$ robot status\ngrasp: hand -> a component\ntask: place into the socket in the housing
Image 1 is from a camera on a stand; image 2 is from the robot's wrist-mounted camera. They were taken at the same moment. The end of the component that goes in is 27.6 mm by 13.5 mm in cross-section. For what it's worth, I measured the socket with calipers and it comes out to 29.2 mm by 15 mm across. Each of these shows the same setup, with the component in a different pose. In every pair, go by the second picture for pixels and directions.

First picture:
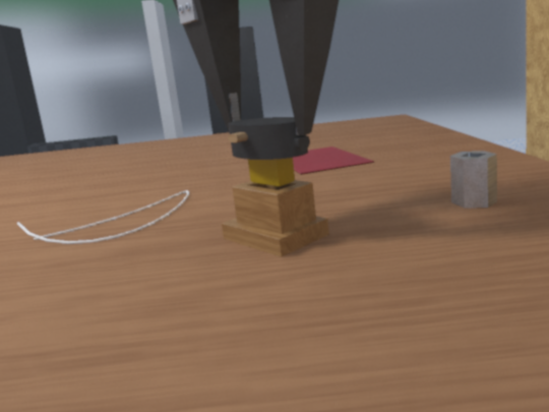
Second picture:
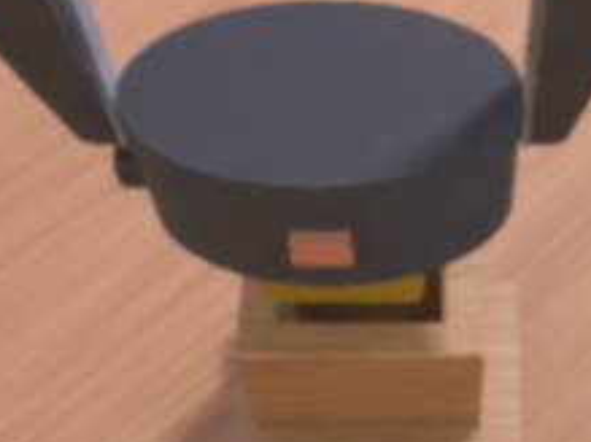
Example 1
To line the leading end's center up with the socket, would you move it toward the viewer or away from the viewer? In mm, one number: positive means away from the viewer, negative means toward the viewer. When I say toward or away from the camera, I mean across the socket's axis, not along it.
-1.6

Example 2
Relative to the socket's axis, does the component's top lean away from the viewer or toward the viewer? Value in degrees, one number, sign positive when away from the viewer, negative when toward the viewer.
0

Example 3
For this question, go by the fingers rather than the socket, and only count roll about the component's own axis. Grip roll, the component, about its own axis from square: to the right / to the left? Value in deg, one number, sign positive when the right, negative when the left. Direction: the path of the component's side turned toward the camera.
0

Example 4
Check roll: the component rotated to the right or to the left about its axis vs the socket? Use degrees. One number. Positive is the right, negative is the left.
0

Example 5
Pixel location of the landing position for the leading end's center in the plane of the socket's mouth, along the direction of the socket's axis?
[346, 281]

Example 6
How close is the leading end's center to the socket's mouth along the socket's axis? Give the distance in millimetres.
2.4 mm

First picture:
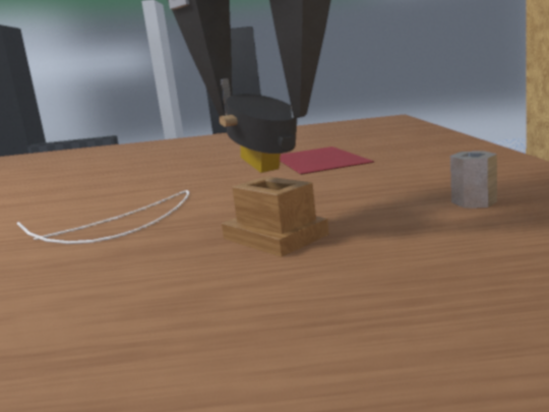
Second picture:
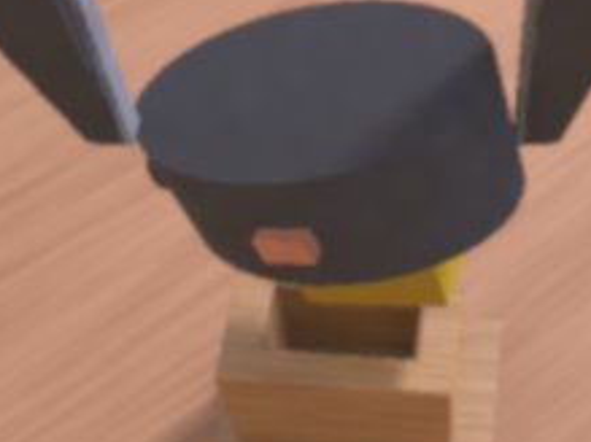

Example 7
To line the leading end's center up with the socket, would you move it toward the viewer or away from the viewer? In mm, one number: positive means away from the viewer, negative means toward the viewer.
2.0

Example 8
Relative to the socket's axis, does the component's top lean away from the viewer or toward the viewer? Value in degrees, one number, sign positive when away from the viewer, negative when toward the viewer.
6

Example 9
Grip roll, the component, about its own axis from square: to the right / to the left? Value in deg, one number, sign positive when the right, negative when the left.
-16

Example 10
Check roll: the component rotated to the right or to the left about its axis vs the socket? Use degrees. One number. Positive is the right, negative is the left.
-11

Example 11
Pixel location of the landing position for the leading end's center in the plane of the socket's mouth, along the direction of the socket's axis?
[392, 322]

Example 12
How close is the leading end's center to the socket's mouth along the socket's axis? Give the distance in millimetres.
12.9 mm

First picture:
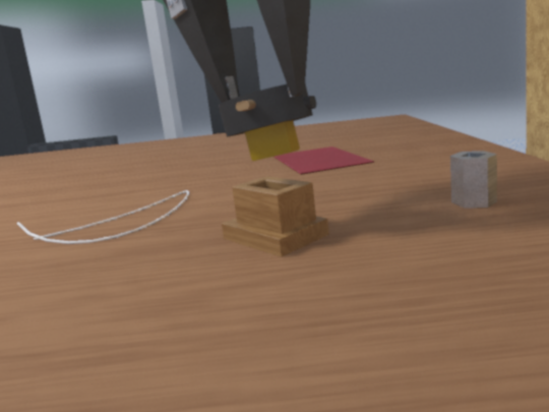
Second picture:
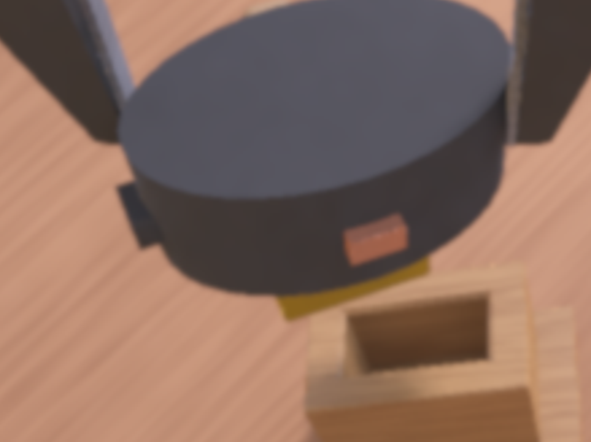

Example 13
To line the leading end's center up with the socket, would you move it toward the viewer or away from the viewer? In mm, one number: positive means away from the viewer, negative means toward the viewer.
-3.0

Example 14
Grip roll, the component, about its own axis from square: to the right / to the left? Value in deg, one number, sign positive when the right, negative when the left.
23

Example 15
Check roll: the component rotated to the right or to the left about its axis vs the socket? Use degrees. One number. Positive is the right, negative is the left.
23

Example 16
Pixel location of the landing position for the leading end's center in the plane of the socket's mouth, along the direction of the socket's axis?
[373, 337]

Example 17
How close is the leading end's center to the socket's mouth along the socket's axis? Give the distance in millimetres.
19.3 mm

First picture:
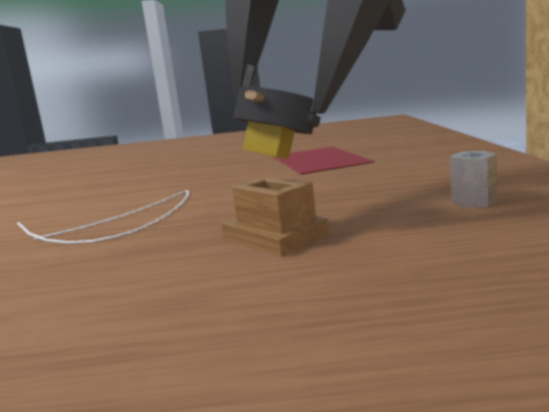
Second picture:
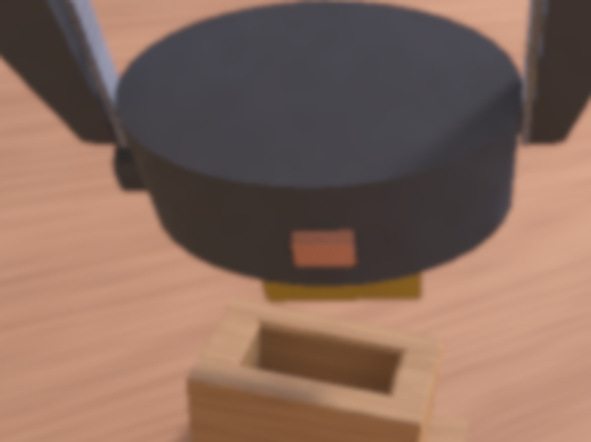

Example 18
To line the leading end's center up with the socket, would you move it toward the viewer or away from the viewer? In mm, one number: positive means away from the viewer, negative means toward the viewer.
1.4

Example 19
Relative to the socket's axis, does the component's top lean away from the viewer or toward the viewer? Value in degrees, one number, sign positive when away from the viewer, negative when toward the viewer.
-20

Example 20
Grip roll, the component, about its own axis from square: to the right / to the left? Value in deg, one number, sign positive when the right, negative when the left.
1

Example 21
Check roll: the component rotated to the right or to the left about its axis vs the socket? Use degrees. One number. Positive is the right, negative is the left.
11

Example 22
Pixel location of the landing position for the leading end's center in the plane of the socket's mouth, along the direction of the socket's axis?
[339, 362]

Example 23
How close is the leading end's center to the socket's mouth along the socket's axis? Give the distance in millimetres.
19.1 mm
